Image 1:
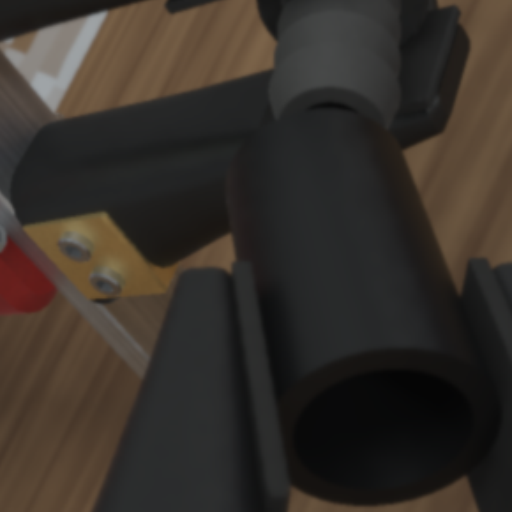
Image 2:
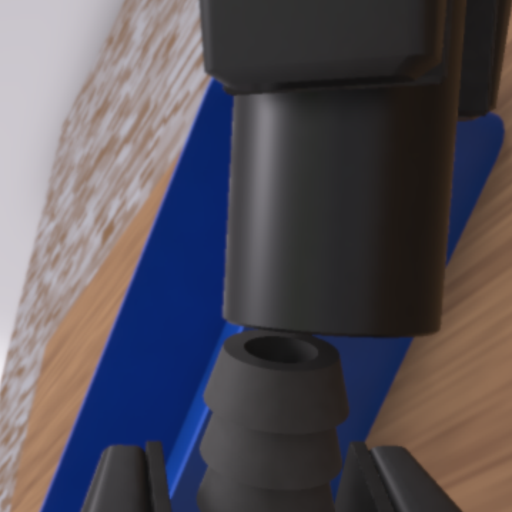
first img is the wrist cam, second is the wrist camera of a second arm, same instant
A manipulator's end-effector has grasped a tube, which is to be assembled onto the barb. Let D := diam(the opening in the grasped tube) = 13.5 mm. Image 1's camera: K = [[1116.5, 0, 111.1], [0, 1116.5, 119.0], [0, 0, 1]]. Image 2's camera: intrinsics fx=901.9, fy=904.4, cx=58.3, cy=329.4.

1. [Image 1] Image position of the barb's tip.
(331, 127)

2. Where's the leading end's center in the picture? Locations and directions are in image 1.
(315, 182)

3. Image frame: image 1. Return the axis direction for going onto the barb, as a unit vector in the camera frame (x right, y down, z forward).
[0.20, -0.64, 0.74]

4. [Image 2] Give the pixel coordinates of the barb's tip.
(280, 349)

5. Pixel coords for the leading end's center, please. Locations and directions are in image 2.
(328, 325)

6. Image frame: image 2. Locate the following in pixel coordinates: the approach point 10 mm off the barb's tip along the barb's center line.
(291, 241)

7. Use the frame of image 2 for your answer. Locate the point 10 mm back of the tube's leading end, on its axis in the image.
(335, 206)

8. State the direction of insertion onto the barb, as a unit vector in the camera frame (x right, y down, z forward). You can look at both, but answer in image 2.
[-0.01, 0.94, 0.35]

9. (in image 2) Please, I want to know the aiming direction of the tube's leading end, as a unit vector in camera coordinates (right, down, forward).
[-0.03, 0.99, 0.12]

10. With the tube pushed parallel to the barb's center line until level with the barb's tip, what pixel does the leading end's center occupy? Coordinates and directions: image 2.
(323, 362)

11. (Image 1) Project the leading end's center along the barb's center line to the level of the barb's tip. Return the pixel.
(317, 158)

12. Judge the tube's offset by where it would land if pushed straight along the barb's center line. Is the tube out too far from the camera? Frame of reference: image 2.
No

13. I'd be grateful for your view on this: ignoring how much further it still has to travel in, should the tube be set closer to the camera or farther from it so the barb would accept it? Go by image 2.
farther

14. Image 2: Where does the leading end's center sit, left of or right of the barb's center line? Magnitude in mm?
3.8 mm right

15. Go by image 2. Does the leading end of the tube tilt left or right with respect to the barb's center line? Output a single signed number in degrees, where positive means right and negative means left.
3

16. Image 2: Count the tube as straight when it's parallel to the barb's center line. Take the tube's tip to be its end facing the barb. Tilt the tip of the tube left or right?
Left

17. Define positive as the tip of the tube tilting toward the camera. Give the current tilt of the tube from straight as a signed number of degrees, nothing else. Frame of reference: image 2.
14

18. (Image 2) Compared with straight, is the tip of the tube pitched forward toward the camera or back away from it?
The tip is pitched forward toward the camera.
